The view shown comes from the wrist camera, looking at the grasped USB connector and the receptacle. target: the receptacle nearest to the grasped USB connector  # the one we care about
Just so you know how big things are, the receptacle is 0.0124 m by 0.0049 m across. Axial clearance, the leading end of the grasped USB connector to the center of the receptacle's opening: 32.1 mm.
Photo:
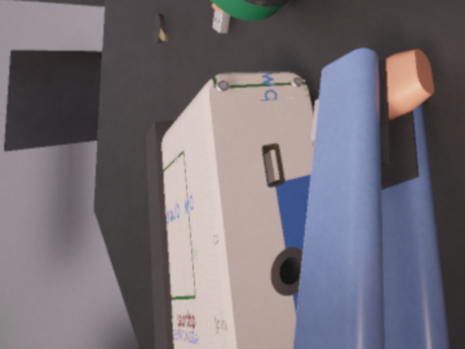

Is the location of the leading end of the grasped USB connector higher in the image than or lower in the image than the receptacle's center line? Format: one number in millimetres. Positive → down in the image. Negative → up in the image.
-3.9
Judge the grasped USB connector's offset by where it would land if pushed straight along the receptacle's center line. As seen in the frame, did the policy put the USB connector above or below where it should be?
Above
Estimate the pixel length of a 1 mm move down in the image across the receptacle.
3.1
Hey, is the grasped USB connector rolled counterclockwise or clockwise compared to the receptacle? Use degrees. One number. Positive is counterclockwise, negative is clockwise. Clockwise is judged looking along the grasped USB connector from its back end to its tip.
-24
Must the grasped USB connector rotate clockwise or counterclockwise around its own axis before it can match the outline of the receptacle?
counterclockwise
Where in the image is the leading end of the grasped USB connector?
(318, 122)
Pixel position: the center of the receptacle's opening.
(273, 164)
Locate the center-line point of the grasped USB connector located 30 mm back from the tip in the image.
(406, 80)
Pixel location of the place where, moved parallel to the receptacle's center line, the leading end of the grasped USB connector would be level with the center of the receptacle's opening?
(270, 152)
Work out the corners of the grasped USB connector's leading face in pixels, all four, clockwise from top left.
(314, 100), (326, 106), (322, 145), (310, 139)
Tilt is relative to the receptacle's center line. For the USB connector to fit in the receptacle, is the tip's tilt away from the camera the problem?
No
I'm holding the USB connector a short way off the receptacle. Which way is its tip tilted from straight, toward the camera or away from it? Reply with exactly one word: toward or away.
toward
